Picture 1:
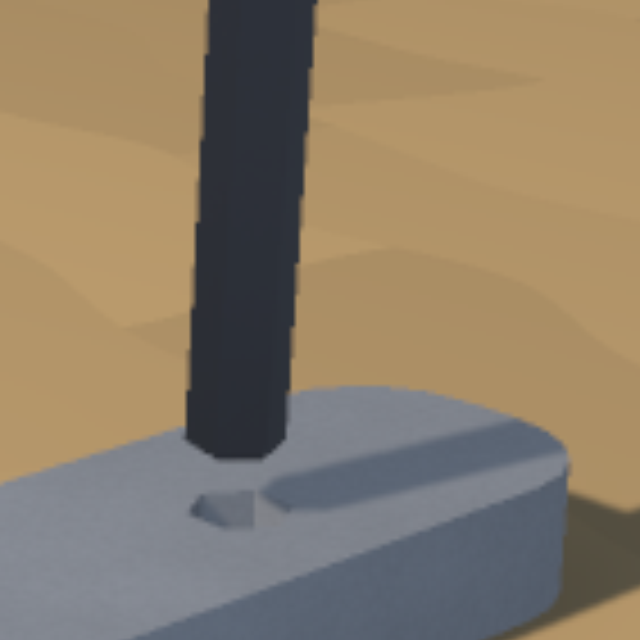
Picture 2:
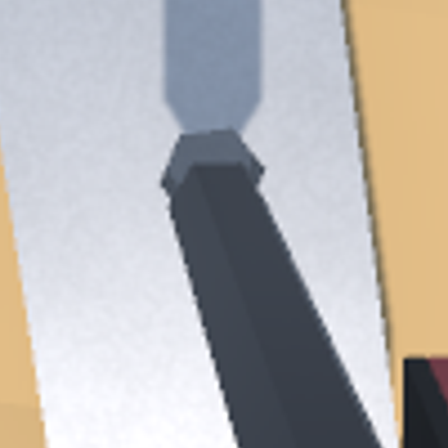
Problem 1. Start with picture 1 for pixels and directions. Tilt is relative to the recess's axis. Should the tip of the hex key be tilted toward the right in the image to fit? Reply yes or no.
yes

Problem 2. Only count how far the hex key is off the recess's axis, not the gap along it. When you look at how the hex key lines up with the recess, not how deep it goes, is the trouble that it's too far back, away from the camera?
No

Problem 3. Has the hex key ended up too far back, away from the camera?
No

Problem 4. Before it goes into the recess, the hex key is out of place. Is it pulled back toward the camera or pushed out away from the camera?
Pulled back

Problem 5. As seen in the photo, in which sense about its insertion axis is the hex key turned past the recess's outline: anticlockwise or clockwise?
clockwise

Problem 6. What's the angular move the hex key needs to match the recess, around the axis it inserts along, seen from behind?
8 degrees counterclockwise

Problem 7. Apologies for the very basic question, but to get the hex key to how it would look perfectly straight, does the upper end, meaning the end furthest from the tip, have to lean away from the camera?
Yes

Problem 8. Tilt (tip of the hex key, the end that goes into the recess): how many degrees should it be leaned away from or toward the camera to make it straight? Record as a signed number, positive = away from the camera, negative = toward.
-2°
